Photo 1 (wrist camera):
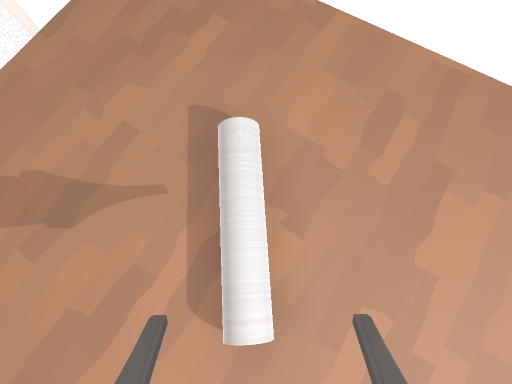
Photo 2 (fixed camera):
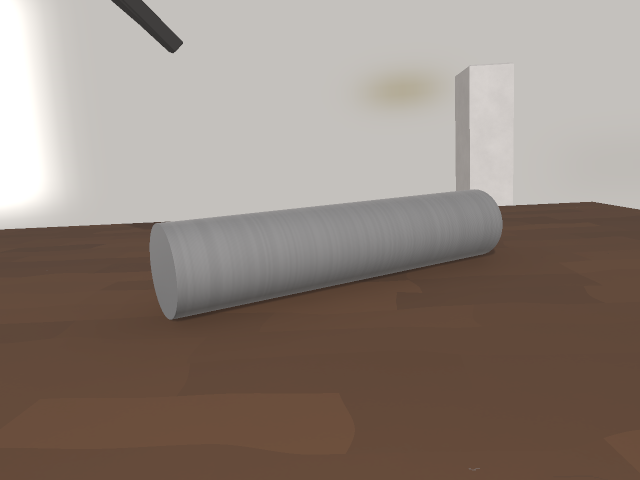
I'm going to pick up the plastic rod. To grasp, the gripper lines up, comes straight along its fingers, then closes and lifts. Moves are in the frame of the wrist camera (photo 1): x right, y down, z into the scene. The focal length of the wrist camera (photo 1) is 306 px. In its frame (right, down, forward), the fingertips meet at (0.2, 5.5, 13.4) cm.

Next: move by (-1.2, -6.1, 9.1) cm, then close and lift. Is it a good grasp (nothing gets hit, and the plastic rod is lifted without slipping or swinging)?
No
